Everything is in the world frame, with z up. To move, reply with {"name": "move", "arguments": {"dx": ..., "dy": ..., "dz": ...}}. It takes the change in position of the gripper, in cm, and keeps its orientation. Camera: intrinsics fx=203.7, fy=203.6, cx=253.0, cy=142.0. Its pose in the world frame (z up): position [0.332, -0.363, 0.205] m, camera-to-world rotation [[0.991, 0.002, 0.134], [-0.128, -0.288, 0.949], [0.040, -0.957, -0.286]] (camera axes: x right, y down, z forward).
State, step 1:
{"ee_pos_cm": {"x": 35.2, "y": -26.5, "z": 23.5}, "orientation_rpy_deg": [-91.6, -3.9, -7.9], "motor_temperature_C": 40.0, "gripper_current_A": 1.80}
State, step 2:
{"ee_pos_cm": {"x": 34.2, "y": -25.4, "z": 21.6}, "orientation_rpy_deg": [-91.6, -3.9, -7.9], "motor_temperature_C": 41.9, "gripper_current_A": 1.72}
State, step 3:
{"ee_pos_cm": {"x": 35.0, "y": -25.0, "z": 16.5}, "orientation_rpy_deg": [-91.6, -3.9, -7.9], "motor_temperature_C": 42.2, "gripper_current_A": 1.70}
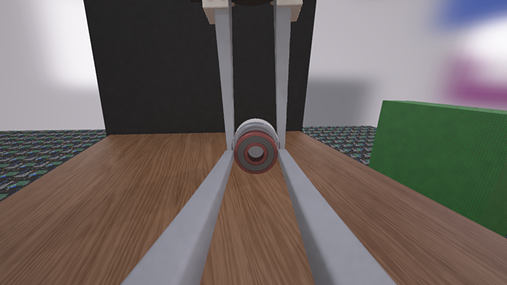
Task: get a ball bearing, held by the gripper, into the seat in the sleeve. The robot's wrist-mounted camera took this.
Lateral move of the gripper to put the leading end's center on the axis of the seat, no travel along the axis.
{"name": "move", "arguments": {"dx": 0.0, "dy": 0.0, "dz": 0.0}}

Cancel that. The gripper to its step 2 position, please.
{"name": "move", "arguments": {"dx": -0.8, "dy": -0.4, "dz": 5.1}}
